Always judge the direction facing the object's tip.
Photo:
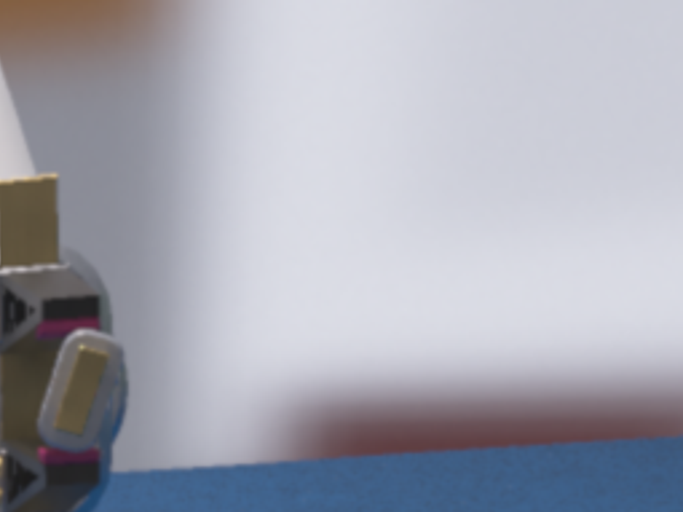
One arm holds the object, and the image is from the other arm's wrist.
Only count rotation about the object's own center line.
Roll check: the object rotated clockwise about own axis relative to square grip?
Yes
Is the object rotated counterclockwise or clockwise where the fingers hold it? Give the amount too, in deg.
Clockwise, 19°
